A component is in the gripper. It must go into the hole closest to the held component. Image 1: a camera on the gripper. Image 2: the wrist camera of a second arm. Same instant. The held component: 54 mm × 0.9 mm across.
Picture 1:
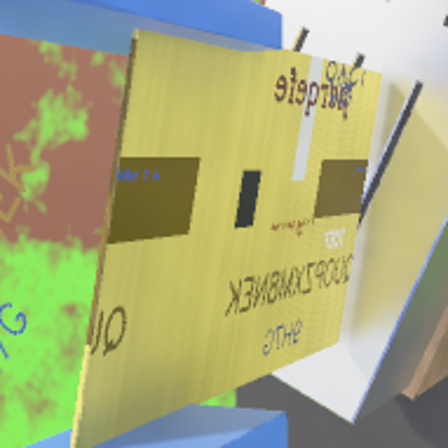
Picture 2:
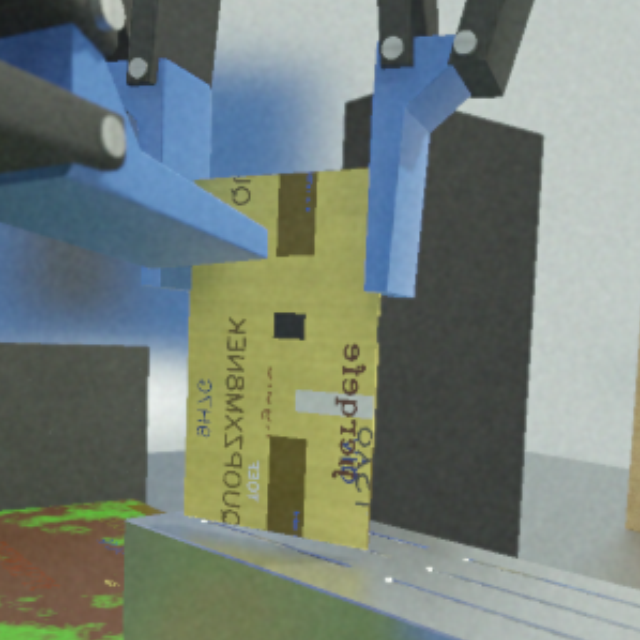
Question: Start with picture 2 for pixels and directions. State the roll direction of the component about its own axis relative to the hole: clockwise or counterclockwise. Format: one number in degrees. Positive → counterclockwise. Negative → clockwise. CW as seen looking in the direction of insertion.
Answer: 16
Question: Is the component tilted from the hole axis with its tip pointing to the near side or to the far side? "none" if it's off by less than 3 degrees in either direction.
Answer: none
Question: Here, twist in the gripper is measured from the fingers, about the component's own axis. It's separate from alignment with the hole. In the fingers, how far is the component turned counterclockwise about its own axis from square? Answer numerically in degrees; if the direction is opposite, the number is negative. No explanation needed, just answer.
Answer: -10
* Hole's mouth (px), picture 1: (363, 207)
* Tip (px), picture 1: (358, 208)
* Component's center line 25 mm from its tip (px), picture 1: (308, 214)
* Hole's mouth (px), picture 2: (269, 541)
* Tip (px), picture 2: (270, 531)
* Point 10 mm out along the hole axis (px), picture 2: (271, 500)
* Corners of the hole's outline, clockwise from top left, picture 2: (204, 521), (209, 520), (347, 564), (343, 565)
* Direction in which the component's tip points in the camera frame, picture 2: [-0.04, 0.99, 0.09]
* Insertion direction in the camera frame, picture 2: [-0.04, 1.00, 0.09]
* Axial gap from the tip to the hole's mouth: 2 mm
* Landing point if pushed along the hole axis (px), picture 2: (269, 541)
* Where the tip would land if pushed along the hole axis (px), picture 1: (363, 207)
